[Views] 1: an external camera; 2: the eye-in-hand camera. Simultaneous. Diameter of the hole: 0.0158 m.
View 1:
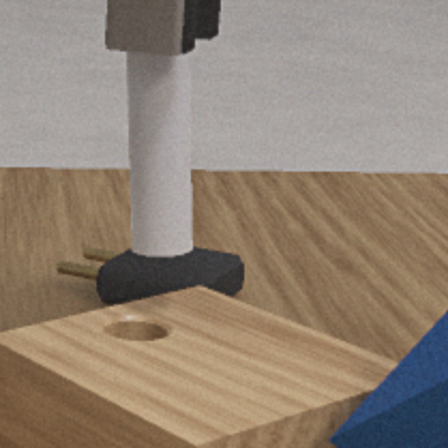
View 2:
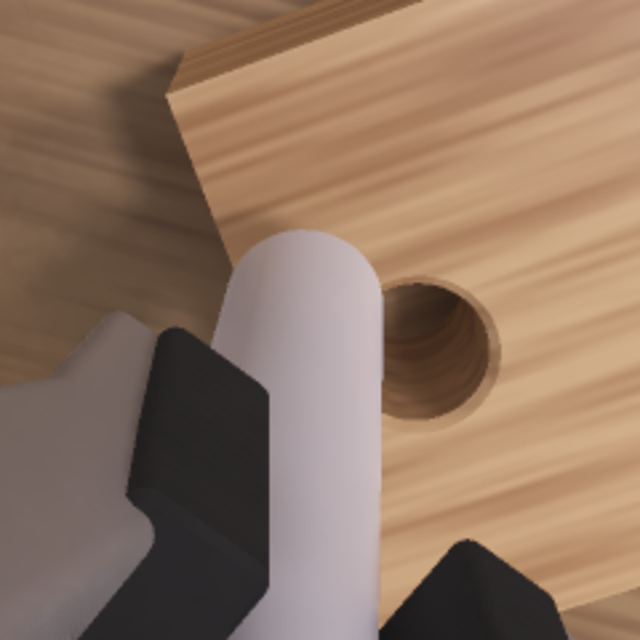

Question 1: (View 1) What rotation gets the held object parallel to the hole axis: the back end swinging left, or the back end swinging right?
right
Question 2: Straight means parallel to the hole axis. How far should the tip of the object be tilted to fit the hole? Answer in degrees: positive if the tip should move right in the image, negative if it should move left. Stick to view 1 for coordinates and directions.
-4°
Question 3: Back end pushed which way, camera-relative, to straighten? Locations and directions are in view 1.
Toward the camera.
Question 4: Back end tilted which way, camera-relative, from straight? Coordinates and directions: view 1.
Away from the camera.
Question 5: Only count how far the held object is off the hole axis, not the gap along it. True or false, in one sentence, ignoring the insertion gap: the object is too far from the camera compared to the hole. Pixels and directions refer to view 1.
True, it is too far from the camera.
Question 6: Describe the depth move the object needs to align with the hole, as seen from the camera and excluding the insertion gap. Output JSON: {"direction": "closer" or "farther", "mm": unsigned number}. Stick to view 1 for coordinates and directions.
{"direction": "closer", "mm": 16}
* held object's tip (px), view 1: [162, 248]
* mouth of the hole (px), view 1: [136, 327]
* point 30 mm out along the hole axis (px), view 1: [141, 210]
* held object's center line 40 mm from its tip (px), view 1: [158, 91]
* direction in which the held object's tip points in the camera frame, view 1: [0.07, 0.97, 0.24]
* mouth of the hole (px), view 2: [417, 356]
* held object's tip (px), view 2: [304, 304]
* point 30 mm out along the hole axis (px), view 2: [441, 469]
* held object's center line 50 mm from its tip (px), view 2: [265, 573]
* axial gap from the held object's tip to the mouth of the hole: 16 mm
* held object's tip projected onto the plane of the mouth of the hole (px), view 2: [303, 258]
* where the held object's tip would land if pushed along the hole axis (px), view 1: [158, 308]
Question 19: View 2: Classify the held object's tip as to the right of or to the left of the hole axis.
left
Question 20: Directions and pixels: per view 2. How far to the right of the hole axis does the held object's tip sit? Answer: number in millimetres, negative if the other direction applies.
-11
